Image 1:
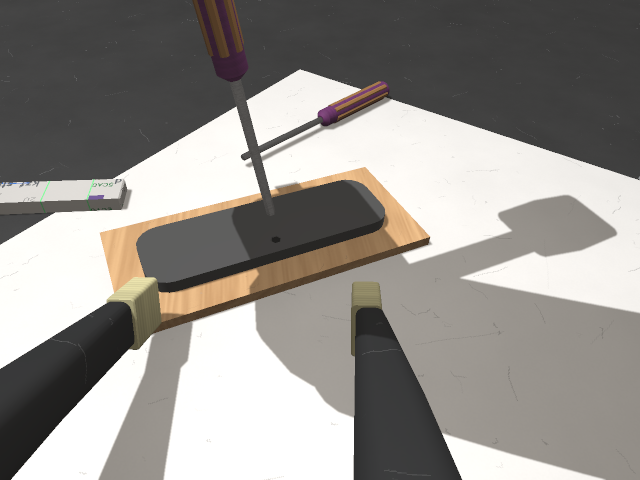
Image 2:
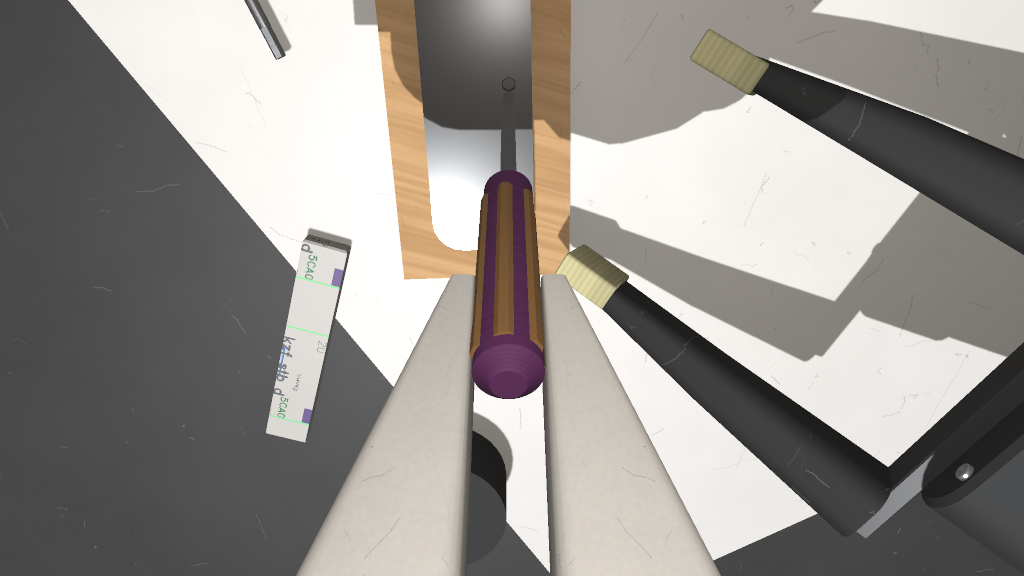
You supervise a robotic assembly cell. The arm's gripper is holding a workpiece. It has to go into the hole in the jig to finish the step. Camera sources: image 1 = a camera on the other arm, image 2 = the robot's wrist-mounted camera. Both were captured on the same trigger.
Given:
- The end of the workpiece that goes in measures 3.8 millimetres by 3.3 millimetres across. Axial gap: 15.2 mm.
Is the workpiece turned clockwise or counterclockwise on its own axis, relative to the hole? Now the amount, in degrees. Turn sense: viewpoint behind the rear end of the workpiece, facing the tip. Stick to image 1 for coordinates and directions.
Clockwise, 1.8°
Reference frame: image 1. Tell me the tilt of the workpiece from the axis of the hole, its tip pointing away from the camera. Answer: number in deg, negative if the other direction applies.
+3.2
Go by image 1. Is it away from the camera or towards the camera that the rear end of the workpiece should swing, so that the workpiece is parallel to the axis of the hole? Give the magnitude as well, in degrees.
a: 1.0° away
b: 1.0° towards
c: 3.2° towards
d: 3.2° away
d
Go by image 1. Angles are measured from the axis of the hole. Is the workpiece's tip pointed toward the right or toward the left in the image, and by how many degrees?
Toward the right, 10.1°
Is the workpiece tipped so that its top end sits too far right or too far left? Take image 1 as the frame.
left
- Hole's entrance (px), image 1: (275, 239)
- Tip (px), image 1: (271, 213)
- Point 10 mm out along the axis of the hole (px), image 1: (275, 222)
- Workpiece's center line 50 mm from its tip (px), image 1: (243, 110)
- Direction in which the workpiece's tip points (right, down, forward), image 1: [0.13, 0.68, 0.72]
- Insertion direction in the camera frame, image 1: [-0.04, 0.73, 0.68]
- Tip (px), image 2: (508, 96)
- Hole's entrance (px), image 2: (508, 84)
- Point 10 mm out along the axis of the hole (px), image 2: (509, 88)
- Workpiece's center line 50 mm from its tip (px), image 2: (508, 164)
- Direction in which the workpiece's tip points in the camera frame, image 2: [0.00, -0.57, 0.82]
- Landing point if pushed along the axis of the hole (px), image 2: (508, 90)
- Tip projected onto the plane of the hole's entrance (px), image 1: (271, 239)
